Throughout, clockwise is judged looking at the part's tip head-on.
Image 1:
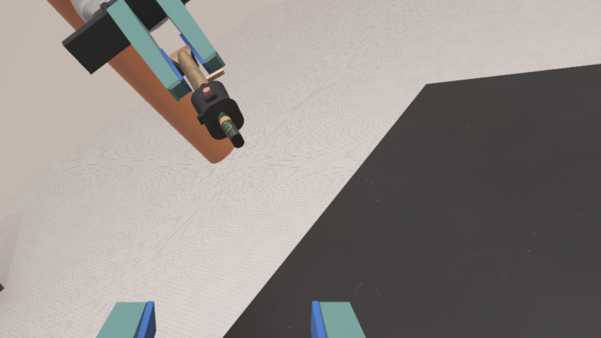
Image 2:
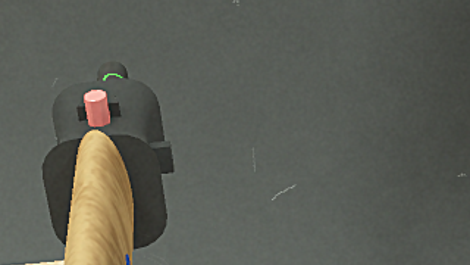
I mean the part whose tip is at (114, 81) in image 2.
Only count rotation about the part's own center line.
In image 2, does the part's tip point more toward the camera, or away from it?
away

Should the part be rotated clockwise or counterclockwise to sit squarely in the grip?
counterclockwise

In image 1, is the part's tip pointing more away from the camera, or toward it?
toward
